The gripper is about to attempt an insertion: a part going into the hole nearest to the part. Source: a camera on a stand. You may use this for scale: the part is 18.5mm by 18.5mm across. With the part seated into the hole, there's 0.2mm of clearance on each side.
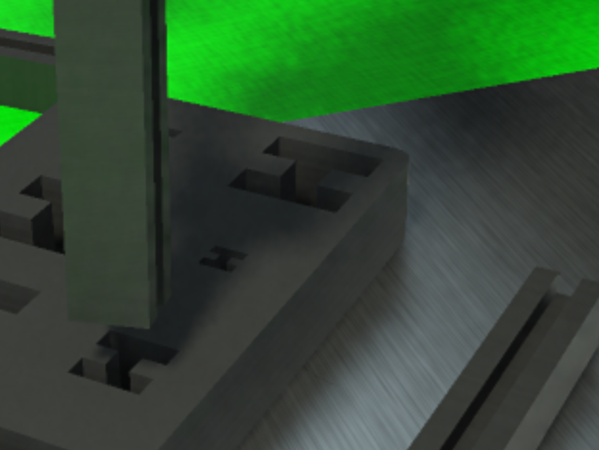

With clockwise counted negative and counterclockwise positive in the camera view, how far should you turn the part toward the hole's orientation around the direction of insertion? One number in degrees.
-14.4°
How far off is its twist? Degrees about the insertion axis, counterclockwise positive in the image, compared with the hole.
+14.4
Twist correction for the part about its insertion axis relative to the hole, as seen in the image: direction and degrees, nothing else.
clockwise 14.4°
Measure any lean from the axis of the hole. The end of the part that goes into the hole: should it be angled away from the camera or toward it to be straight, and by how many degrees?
Away from the camera, 9.2°
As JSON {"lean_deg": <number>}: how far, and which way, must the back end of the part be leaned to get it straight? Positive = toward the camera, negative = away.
{"lean_deg": 9.2}
